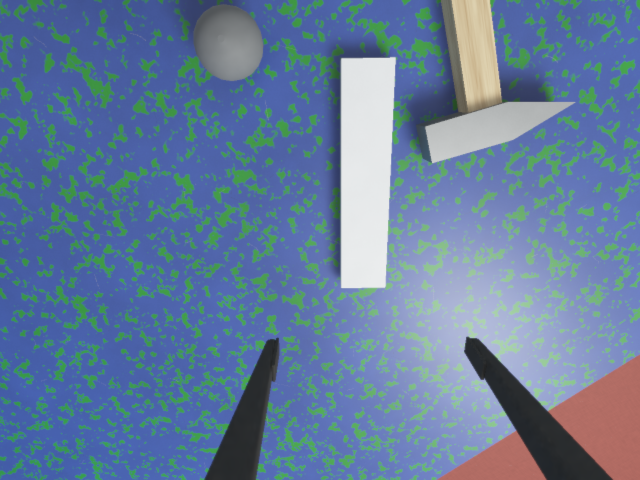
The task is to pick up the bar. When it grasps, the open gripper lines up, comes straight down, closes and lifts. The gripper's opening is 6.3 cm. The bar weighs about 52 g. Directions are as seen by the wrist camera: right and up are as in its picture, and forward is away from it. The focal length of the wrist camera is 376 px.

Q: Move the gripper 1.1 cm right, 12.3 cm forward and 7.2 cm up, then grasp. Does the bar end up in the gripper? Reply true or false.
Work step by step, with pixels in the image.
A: Open fingertips: [315, 185] and [410, 185]
Their height above the table: 0.7 cm
Way in: clear.
The fingers overlap it by 0.5 cm from their tips.
Width at the pads: 3.1 cm
Once gripped, the pads press on it head-on.
Weight: about 52 g
Center of mass: [364, 182], 0.1 cm horizontally from the middle of where it's gripped
The pads can hold that.
Answer: true

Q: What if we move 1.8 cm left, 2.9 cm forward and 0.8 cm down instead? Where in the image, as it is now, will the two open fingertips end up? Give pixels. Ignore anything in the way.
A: [244, 344] and [396, 343]

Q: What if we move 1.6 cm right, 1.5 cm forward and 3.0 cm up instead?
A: [326, 254] and [492, 253]
